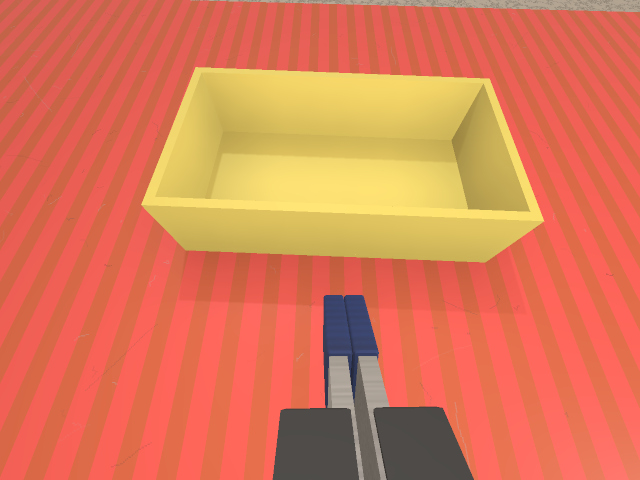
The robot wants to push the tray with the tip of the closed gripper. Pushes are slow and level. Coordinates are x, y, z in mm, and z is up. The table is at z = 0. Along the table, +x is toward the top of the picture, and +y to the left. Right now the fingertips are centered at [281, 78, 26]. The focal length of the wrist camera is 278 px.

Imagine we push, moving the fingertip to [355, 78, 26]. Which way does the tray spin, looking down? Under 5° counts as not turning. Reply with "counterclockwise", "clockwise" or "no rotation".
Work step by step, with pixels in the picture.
The push goes from [342, 321] to [337, 163].
In the picture, it goes mostly up.
The center of mass is at [338, 171]. Projected to the push's height, it's at [339, 156].
The push's line passes through the center of mass.
Pushing up, through the center of mass, slides it with almost no turn.
Answer: no rotation

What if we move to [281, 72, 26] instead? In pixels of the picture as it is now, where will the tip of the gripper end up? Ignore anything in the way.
[358, 321]

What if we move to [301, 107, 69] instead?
[241, 206]

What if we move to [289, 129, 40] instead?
[189, 286]
